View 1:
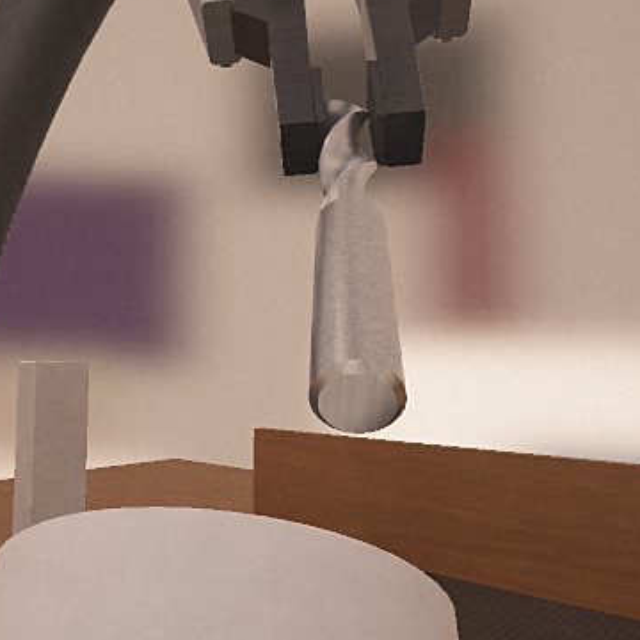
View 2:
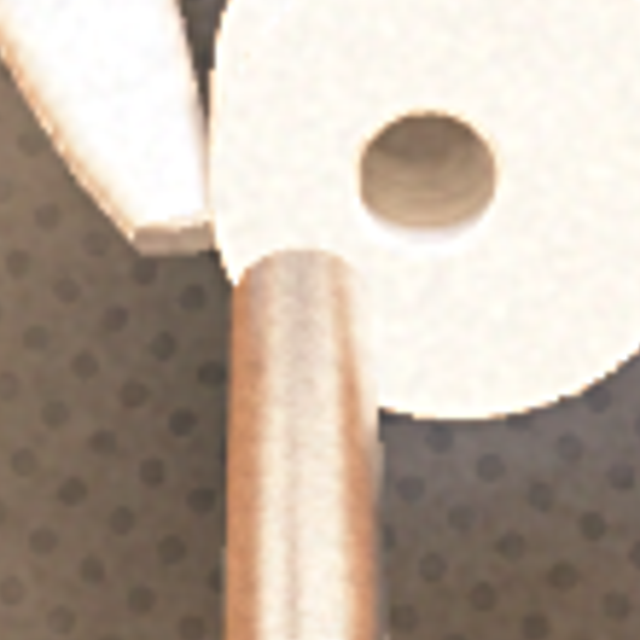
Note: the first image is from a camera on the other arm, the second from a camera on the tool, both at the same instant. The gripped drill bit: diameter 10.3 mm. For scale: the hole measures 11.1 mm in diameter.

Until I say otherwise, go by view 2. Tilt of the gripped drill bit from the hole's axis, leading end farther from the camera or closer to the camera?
closer

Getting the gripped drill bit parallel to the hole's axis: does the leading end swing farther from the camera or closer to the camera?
farther

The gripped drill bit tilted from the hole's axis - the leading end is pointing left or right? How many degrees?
right, 2 deg

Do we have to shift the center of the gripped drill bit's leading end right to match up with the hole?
yes

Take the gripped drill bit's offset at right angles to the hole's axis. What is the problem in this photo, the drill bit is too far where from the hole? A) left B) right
A
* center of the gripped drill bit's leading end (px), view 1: (357, 404)
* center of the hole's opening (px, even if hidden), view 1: (248, 605)
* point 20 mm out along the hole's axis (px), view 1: (259, 411)
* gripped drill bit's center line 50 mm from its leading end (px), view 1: (349, 200)
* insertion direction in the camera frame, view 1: [-0.12, 0.75, -0.65]
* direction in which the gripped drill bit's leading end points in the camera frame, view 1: [-0.18, 0.53, -0.83]
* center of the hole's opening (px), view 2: (427, 182)
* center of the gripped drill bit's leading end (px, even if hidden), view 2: (301, 296)
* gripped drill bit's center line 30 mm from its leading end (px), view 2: (305, 580)
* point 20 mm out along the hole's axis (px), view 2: (441, 269)
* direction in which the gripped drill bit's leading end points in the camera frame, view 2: [0.01, -0.57, 0.82]
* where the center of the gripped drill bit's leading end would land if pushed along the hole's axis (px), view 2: (297, 200)
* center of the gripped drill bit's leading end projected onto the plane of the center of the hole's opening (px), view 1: (367, 617)

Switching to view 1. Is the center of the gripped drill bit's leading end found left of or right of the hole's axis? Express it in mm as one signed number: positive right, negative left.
10.2

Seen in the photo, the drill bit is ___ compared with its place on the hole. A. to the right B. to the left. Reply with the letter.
A
